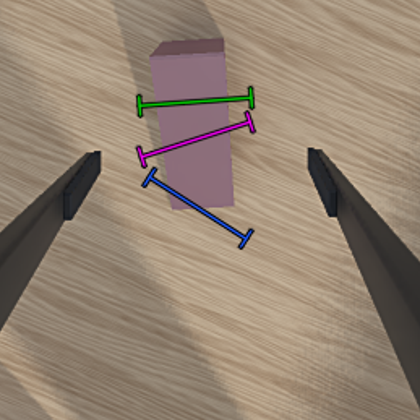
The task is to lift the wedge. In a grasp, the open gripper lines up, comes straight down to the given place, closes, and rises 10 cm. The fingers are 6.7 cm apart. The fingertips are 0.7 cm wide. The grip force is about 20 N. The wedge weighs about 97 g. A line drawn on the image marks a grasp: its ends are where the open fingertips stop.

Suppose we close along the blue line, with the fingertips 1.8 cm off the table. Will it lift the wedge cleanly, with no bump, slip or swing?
No
